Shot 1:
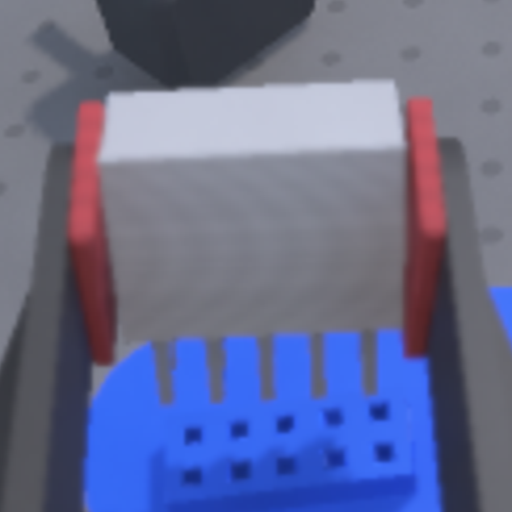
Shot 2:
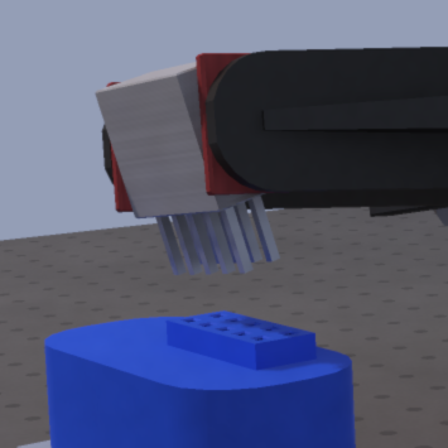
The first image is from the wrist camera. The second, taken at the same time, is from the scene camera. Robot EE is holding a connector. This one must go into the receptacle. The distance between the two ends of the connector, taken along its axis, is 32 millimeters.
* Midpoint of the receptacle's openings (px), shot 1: (285, 443)
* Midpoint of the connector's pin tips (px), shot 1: (268, 378)
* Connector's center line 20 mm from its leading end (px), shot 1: (257, 222)
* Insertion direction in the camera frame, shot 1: [0.18, 0.65, 0.74]
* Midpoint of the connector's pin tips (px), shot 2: (225, 267)
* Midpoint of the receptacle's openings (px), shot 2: (238, 326)
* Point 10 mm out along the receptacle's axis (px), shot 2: (235, 263)
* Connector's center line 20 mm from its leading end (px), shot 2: (186, 144)
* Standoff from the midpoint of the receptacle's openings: 9.7 mm
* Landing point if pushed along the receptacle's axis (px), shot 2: (228, 328)
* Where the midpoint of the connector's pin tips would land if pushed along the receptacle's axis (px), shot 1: (284, 428)

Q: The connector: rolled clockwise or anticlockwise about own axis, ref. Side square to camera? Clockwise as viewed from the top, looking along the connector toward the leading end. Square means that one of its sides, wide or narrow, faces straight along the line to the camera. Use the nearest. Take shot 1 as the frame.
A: Clockwise

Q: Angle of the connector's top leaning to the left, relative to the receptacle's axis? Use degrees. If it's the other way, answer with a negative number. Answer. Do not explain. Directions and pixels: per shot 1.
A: -10

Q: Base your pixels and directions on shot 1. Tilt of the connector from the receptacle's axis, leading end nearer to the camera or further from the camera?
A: Nearer

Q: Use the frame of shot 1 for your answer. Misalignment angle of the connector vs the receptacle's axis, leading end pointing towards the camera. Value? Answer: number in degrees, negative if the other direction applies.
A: 11

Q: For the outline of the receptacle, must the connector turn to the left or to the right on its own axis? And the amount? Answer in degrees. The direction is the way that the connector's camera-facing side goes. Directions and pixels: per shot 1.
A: 0°

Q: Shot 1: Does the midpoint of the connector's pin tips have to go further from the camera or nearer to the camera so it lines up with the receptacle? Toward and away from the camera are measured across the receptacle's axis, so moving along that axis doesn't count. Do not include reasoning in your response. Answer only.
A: Nearer

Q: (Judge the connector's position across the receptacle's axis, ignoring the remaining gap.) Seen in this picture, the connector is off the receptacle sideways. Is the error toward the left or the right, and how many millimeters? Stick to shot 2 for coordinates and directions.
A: Toward the left, 1.5 mm

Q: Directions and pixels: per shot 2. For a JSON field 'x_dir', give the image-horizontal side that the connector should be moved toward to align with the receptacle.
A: right
